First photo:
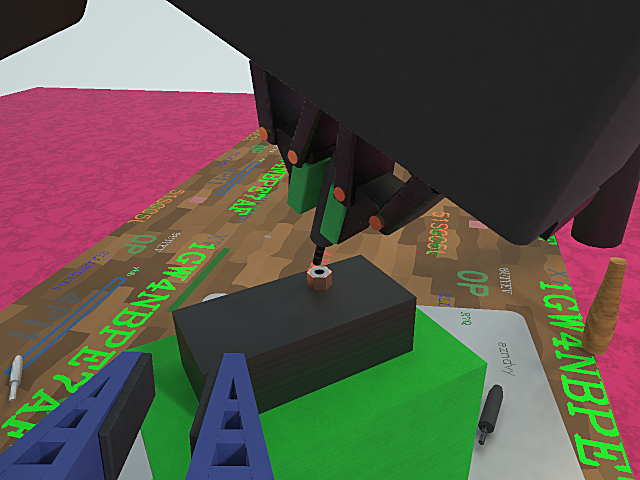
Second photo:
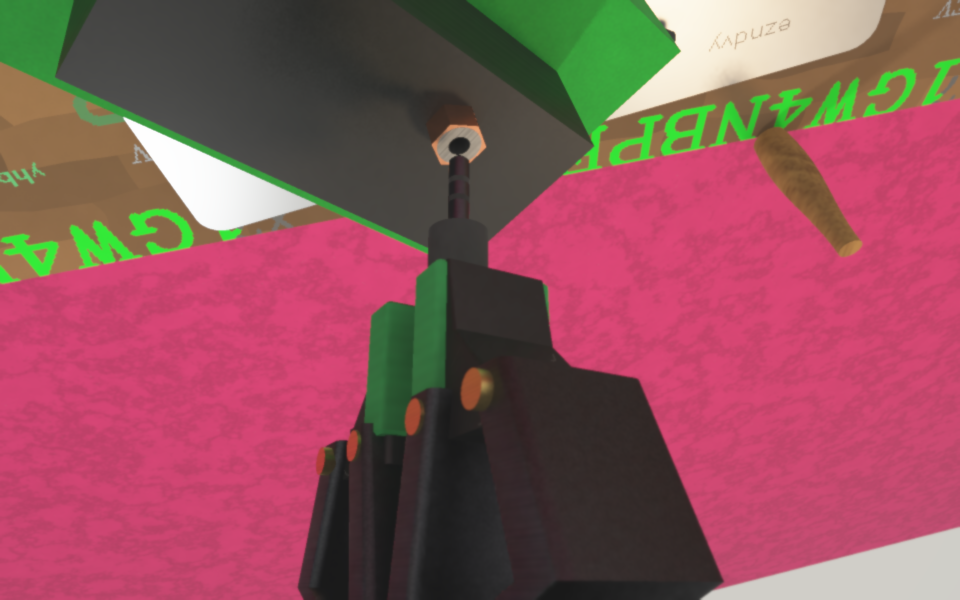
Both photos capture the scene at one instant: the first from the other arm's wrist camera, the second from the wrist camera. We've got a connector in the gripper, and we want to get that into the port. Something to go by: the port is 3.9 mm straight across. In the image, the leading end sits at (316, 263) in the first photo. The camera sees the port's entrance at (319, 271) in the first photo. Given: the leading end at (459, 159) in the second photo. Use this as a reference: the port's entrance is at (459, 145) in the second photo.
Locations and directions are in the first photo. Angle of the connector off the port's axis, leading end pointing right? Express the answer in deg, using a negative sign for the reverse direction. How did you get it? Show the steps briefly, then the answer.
Leading end at (316, 263)
10 mm back along its center line: (321, 245)
If it were straight, that would be at (315, 240)
The difference has a component of 5.0 px right
At about 2.65 px/mm, that's 5.0 / 2.65 = 1.9 mm
Its back end leans asin(1.9 / 10) = 11° that way, so its leading end points left
Answer: -11
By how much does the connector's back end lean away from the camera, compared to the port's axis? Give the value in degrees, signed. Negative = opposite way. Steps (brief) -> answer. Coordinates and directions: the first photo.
If it were straight, the connector would be seen about 60° from end-on
It's seen about 44° from end-on
Its back end leans 60 - 44 = 16° toward the camera, so its leading end points away from the camera
Answer: -16
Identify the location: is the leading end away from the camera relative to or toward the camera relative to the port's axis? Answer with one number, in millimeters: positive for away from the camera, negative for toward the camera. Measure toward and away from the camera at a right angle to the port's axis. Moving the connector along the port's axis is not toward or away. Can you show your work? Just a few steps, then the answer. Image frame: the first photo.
The first photo: leading end at (316, 263), port at (319, 271)
The second photo: leading end at (459, 159), port at (459, 145)
Let g be the gap along the axis, d the offset away from the first photo's camera, and s the offset to the right in the first photo
s ≈ -1.0 mm
In the first photo it looks 3.4 mm out along the axis: 0.86 g + 0.52 d = 3.4
In the second photo it looks -0.7 mm across the axis (right is positive): 0.99 d + 0.11 s = -0.7
Solving: g = 4.3 mm, d = -0.6 mm
Answer: -0.6
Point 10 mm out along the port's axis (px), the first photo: (318, 249)
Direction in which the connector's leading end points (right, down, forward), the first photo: [-0.17, 0.71, 0.68]
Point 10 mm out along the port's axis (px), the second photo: (471, 184)
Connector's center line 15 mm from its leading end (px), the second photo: (458, 237)
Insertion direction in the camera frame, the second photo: [-0.22, -0.76, 0.61]
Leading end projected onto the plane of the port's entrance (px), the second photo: (454, 142)
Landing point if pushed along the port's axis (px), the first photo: (316, 272)
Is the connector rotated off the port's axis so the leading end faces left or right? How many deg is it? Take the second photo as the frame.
Right, 15°
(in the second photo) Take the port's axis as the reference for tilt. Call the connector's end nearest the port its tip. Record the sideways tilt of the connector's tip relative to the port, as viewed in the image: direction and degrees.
Right, 15°
